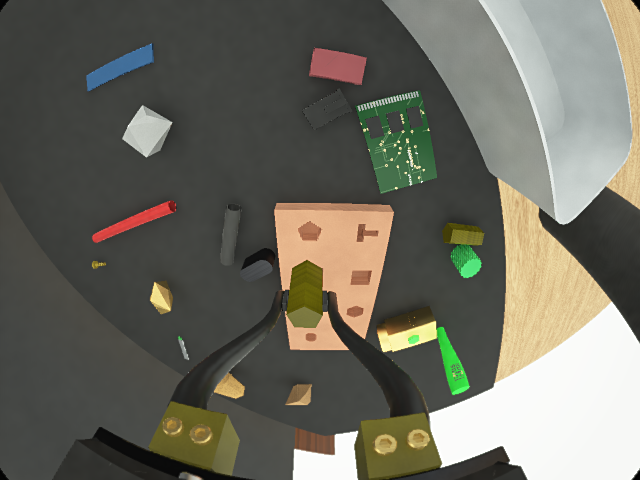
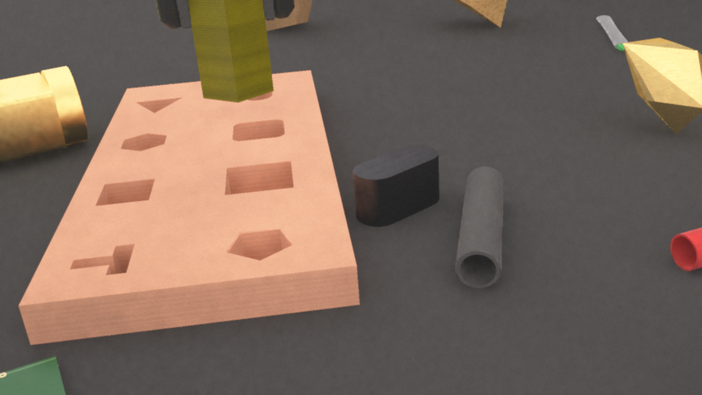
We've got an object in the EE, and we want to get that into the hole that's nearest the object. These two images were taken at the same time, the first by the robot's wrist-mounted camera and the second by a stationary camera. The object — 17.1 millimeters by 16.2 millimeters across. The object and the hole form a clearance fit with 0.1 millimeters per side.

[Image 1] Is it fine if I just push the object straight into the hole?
Yes. It's lined up and straight, so push it straight in.
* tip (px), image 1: (307, 271)
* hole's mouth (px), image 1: (309, 232)
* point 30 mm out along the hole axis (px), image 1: (308, 258)
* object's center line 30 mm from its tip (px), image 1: (304, 312)
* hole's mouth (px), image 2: (260, 242)
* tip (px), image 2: (238, 91)
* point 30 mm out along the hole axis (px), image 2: (245, 139)
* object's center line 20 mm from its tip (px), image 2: (227, 9)
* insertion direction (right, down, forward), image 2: [0.07, 0.90, 0.44]
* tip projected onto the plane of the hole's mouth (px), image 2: (259, 242)
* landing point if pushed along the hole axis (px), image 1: (309, 232)
